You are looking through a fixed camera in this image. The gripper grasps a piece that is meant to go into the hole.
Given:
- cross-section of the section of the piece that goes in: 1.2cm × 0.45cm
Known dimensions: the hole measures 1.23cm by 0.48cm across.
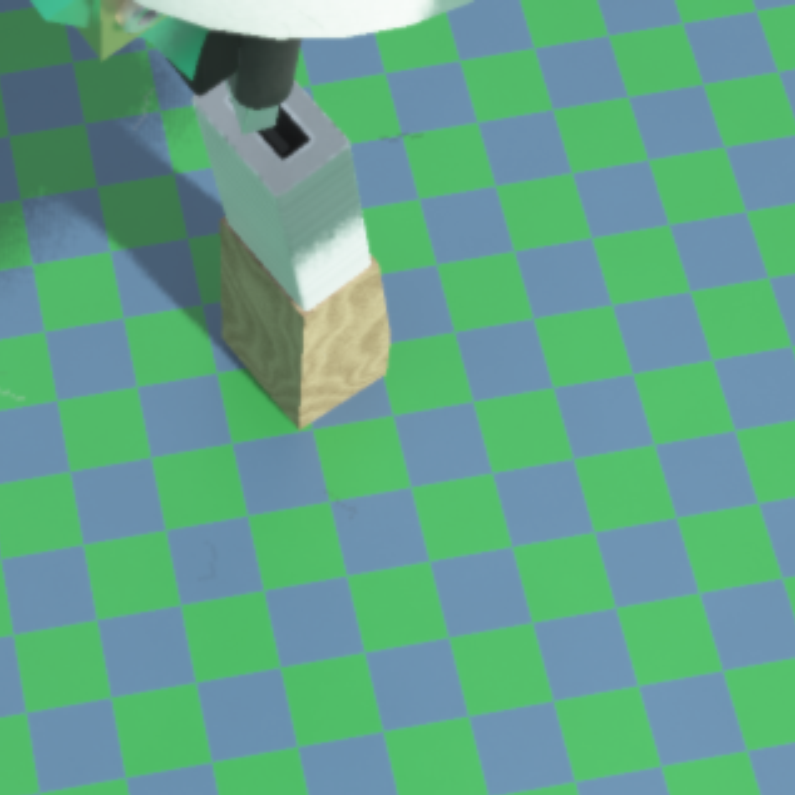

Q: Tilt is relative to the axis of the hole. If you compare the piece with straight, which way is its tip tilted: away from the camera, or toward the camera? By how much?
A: Away from the camera, 12 degrees
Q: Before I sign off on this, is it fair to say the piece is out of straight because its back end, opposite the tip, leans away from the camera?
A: No
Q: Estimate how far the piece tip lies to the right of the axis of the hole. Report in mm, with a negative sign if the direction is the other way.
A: -2
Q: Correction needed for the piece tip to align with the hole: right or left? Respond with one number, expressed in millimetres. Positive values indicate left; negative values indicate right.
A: -2
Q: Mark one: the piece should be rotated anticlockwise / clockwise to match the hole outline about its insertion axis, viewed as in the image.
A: anticlockwise
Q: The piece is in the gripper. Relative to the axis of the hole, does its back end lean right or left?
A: Right
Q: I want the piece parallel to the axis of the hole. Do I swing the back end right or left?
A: Left
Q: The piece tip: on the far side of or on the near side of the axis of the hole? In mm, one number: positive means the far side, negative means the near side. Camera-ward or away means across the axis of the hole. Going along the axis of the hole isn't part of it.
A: 0
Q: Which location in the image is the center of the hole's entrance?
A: [269, 119]
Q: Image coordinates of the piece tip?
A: [245, 88]
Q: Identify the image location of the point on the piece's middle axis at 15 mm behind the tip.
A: [251, 41]
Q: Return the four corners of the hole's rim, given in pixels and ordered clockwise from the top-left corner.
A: [228, 99], [256, 78], [311, 140], [282, 161]
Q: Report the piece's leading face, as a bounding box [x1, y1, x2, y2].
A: [214, 41, 276, 135]
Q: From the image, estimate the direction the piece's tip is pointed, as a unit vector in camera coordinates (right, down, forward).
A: [-0.01, 0.16, 0.99]
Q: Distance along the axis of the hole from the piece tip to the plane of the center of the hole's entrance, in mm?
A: 9 mm
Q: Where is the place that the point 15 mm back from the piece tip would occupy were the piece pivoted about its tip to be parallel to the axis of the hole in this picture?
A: [229, 23]
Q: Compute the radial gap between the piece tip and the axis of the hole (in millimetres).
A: 2 mm
